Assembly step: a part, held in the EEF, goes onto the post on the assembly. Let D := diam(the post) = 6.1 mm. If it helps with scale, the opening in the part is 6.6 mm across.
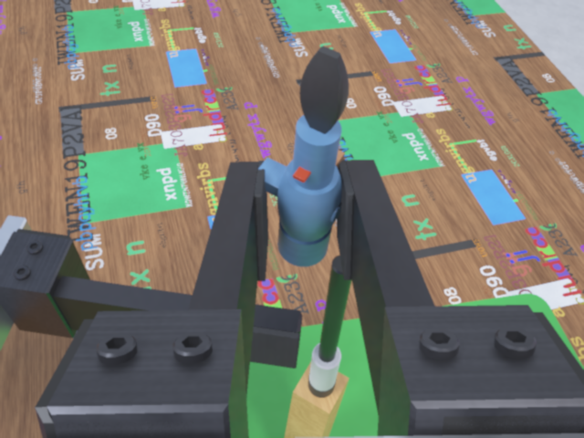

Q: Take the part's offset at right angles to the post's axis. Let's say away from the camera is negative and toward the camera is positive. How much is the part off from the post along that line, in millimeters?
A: +2.7 mm

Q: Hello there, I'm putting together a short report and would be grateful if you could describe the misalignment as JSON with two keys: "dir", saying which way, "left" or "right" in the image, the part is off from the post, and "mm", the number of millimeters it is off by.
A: {"dir": "left", "mm": 10.7}

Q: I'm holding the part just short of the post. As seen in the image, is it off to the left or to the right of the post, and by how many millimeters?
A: To the left, 10.7 mm

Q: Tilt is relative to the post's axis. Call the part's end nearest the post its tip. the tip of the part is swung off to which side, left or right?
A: left
